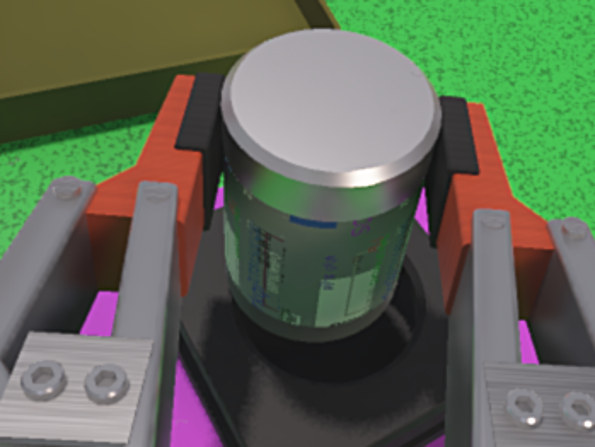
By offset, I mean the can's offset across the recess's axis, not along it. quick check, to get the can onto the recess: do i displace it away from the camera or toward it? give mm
toward the camera, 5 mm
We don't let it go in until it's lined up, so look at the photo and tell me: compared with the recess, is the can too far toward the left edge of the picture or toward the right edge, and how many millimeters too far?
Toward the left edge, 6 mm
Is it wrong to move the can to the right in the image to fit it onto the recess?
No
